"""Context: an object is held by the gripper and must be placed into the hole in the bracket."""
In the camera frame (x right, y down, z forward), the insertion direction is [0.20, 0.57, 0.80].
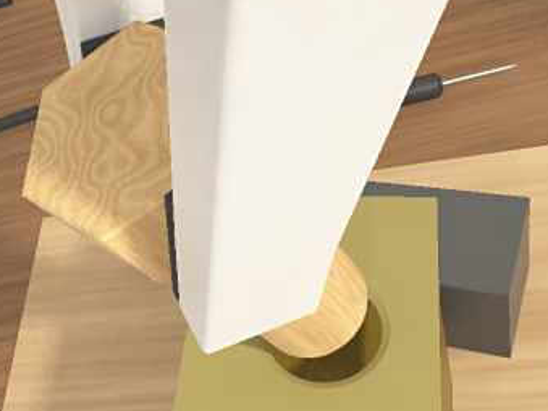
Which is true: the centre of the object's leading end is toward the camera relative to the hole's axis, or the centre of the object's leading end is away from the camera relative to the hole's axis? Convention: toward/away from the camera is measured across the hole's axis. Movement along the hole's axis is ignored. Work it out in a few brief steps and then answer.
Tip at [314, 304], hole at [322, 327]
Gap along the axis ≈ 7.9 mm
Pushed straight in, it lands at [316, 322]
Its miss has a component of 5.1 px away from the camera
Scale that way ≈ 4.04 px/mm
Offset = 5.1 / 4.04 = 1.3 mm
Answer: away

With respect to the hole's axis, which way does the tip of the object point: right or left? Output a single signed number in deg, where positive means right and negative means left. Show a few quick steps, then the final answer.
Tip at [314, 304]
50 mm back along its center line: [212, 210]
If it were straight, that would be at [298, 154]
The difference has a component of 90.7 px left
At about 6.1 px/mm, that's 90.7 / 6.1 = 14.9 mm
Its rear end leans asin(14.9 / 50) = 17° that way, so its tip points right
Answer: 17

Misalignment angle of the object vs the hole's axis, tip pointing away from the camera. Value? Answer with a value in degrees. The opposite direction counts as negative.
9

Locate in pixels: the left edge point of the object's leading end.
[270, 313]

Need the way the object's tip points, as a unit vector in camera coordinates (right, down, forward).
[0.48, 0.38, 0.79]

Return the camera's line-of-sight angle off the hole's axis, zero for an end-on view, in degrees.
28°

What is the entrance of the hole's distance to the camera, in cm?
18.5 cm

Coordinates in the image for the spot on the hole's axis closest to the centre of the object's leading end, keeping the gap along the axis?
[320, 309]
